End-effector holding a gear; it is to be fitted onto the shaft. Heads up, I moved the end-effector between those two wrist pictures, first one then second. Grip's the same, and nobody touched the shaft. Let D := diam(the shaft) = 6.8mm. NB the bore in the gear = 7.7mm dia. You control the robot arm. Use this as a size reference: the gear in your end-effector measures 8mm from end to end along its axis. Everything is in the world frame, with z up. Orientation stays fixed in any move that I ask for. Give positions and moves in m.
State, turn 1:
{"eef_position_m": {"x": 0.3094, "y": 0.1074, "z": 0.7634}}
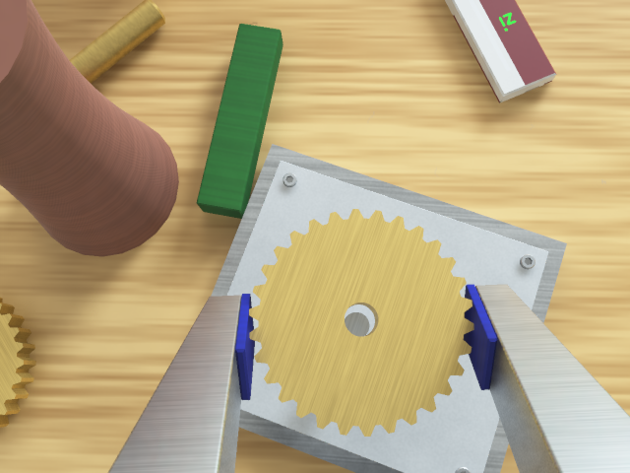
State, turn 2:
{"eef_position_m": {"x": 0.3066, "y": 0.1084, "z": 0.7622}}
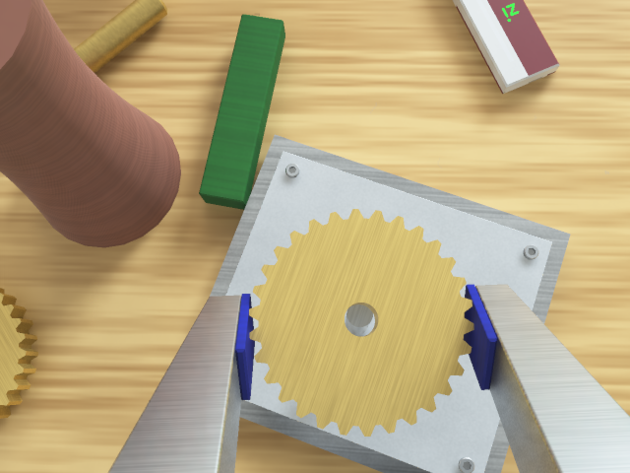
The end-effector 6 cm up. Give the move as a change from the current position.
{"x": 0.0000, "y": 0.0000, "z": 0.0600}
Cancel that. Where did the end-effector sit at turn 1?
{"x": 0.3094, "y": 0.1074, "z": 0.7634}
